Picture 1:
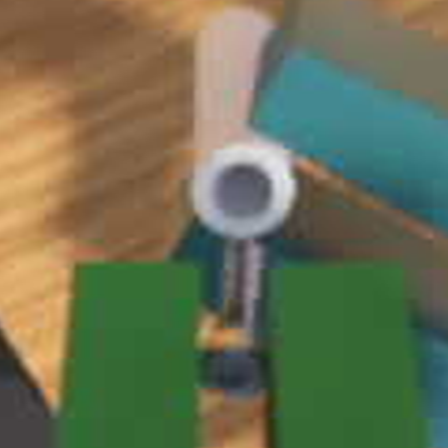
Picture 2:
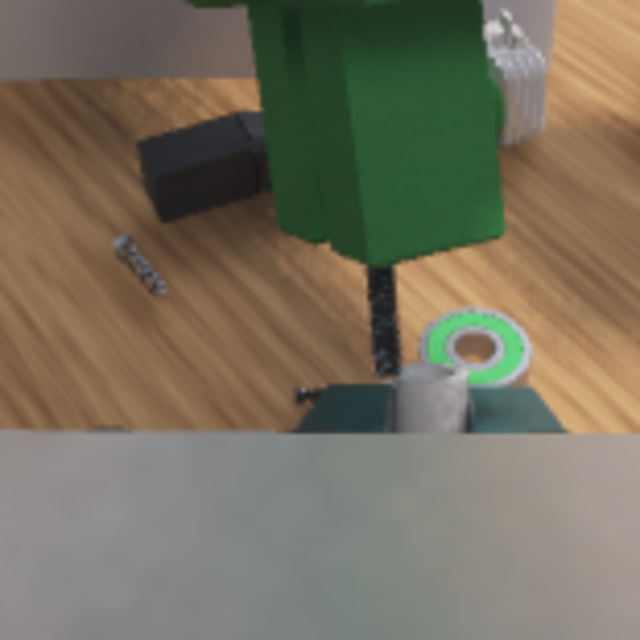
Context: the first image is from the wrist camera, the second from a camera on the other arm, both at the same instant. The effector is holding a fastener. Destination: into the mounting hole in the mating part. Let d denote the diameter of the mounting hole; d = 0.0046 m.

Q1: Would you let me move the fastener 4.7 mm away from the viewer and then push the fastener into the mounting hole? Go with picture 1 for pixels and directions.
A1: No. That move goes the wrong way. Swing the fastener's back end 4 deg to the right and 3 deg toward the viewer, pivoting on its tip. Move the fastener 4.7 mm toward the viewer. Then push it straight in.
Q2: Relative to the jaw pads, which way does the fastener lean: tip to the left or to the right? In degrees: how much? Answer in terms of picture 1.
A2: 3 deg right
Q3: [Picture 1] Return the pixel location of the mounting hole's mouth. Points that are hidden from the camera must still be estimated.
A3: (242, 191)
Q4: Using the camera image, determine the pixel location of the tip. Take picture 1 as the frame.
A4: (243, 252)
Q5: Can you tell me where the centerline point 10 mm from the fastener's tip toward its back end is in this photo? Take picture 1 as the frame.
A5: (236, 326)
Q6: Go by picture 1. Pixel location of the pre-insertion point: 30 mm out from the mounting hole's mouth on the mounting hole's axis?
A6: (249, 414)
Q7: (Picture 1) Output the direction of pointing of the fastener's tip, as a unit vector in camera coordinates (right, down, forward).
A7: [0.11, -0.62, 0.78]
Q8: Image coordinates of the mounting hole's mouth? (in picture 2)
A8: (431, 372)
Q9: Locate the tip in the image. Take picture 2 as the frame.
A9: (388, 373)
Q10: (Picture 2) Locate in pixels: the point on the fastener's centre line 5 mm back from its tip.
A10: (384, 322)
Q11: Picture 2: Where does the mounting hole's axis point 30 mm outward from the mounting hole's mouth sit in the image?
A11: (432, 63)
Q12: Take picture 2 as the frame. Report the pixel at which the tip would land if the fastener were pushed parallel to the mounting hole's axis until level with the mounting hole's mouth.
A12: (388, 379)
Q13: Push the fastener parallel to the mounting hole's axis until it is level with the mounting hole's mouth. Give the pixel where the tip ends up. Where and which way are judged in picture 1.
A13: (242, 249)
